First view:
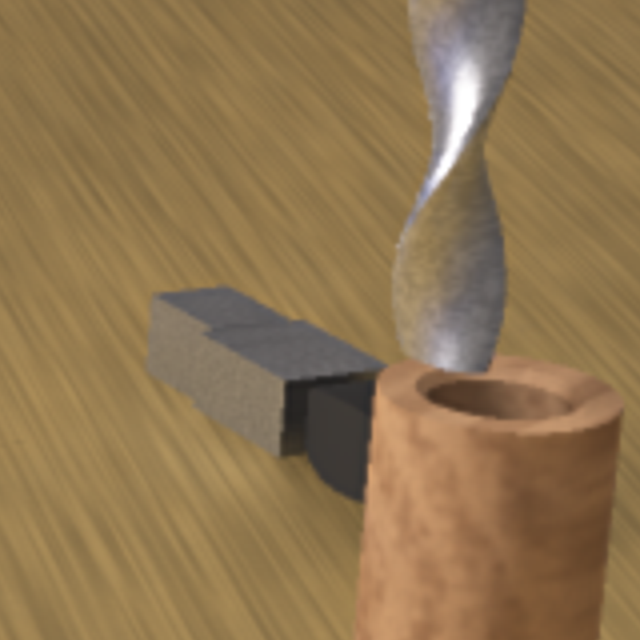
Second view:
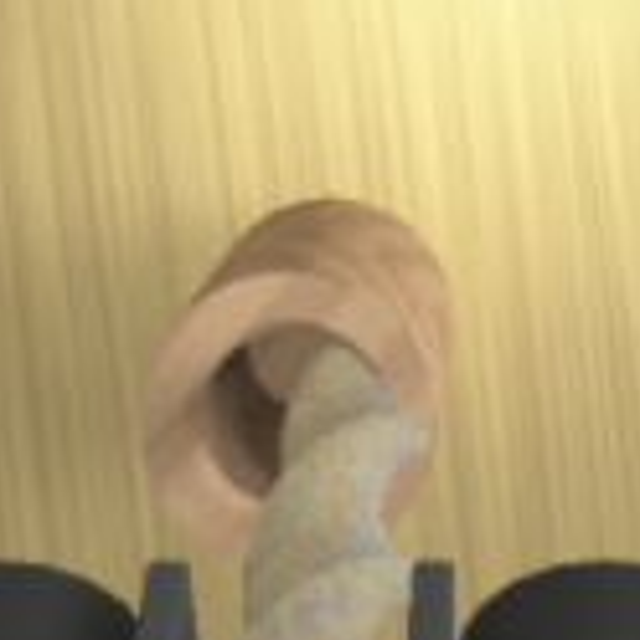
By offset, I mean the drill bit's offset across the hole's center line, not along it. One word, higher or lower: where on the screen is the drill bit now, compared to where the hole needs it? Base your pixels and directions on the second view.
higher
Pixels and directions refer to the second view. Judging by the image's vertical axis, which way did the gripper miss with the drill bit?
Up
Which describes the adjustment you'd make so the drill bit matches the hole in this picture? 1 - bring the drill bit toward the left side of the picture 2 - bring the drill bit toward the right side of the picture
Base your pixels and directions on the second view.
1
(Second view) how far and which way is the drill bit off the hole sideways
4.9 mm right
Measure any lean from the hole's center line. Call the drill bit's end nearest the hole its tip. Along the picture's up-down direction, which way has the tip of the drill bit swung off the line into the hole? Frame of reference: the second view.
Upward
